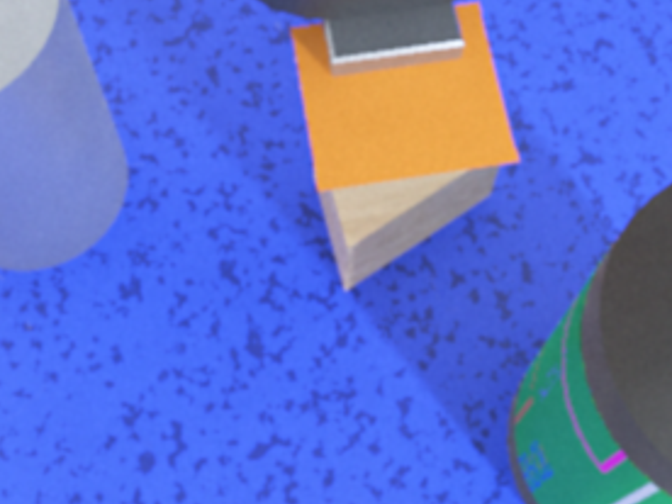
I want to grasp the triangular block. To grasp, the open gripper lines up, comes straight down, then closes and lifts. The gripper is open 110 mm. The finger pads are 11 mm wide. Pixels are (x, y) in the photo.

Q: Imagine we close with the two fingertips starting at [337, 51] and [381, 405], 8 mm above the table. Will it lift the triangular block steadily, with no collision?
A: Yes.
